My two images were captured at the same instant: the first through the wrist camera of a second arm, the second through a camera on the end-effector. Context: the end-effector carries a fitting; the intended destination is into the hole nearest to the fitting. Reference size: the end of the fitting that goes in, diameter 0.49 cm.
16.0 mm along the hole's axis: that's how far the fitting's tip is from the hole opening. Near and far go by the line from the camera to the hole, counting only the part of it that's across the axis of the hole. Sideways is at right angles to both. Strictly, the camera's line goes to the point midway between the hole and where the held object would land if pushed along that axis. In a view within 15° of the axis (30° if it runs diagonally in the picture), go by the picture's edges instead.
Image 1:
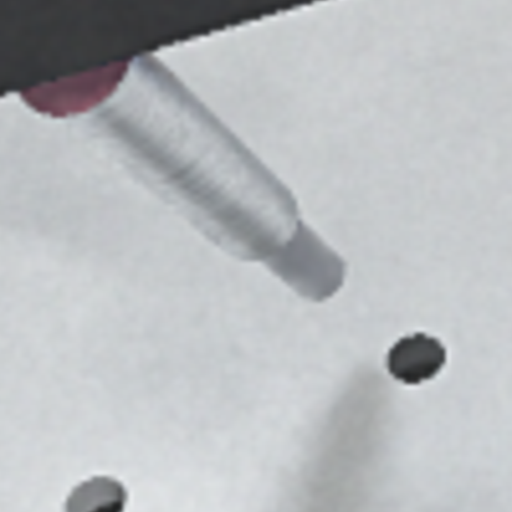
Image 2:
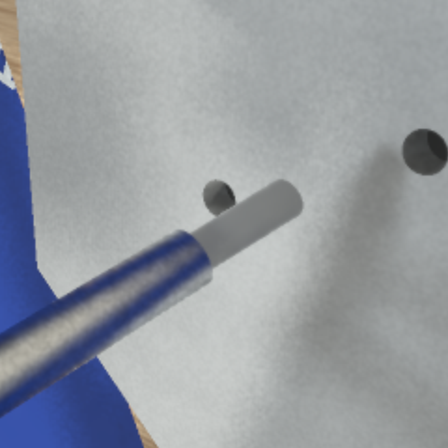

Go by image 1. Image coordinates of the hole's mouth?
x=415, y=358
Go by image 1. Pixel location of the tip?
x=320, y=276
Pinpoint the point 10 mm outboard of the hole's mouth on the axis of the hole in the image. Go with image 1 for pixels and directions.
x=399, y=298
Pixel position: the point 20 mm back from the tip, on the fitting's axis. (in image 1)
x=224, y=191
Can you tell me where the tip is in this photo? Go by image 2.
x=288, y=197
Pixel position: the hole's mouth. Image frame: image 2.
x=424, y=152
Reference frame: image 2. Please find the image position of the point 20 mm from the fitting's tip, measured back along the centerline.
x=145, y=285
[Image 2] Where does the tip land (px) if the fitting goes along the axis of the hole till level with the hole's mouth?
x=376, y=151
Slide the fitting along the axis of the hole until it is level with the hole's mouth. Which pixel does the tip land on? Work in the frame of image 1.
x=352, y=374
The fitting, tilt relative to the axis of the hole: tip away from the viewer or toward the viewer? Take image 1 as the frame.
away
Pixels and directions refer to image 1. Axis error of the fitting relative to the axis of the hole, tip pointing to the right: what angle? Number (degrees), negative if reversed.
14.6
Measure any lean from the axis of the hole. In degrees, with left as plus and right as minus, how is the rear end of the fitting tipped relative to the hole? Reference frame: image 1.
+14.6°
